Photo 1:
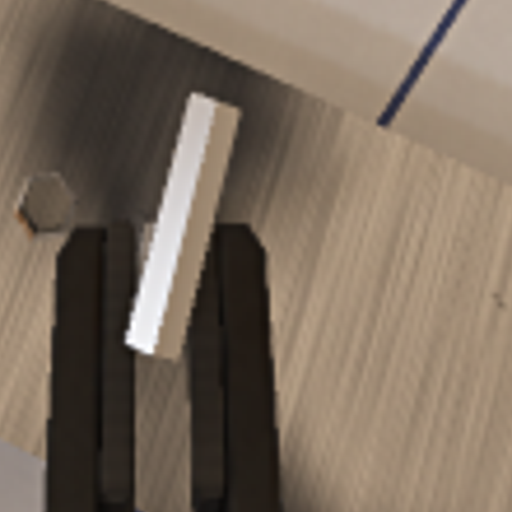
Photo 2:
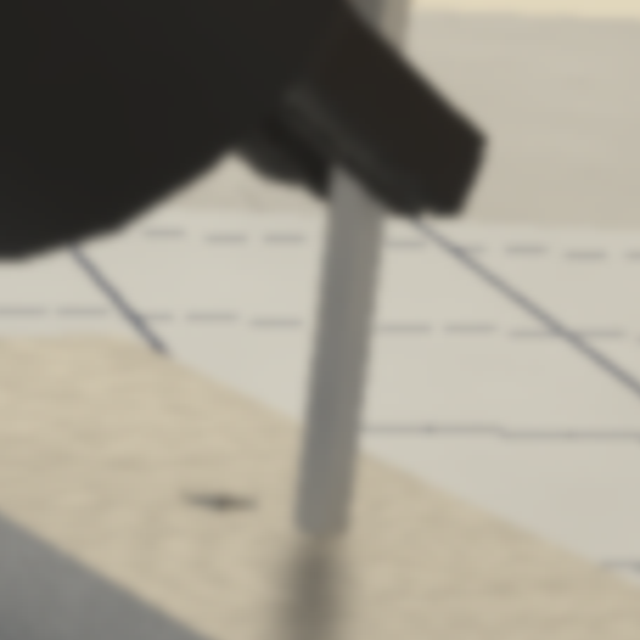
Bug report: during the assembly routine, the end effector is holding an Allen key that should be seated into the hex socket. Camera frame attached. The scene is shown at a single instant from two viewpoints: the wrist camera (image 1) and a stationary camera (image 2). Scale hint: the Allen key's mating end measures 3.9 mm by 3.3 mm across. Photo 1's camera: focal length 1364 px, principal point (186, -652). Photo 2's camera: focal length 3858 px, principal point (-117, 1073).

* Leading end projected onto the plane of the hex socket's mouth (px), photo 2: (318, 540)
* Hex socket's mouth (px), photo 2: (219, 499)
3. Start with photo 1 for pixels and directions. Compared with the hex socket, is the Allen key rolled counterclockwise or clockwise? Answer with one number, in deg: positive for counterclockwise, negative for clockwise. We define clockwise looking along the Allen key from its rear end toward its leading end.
5
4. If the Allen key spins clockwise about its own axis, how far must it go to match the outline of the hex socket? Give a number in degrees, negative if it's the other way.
5
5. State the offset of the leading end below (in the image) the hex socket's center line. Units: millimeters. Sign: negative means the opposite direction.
2.6
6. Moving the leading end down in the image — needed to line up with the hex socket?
No
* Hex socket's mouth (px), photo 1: (45, 206)
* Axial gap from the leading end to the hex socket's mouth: 0.7 mm
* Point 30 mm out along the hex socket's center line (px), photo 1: (11, 252)
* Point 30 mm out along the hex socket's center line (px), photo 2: (270, 11)
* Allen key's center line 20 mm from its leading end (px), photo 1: (161, 278)
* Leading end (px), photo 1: (161, 243)
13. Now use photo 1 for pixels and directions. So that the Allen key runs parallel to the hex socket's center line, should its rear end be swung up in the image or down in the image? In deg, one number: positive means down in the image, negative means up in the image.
0
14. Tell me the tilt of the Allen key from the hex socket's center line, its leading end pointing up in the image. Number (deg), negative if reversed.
0
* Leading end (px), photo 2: (319, 529)
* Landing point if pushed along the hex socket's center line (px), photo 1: (161, 242)
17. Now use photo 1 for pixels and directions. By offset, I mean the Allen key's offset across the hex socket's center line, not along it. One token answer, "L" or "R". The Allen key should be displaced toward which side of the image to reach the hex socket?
L
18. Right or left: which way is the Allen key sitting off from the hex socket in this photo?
right
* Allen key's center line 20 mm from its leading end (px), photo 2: (357, 199)
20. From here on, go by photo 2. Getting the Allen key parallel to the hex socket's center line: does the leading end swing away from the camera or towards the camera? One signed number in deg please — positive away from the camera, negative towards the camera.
0
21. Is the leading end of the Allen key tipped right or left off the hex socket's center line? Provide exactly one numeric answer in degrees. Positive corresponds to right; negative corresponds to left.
0
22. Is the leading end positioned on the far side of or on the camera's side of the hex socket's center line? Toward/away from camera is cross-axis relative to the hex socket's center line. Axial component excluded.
Camera's side
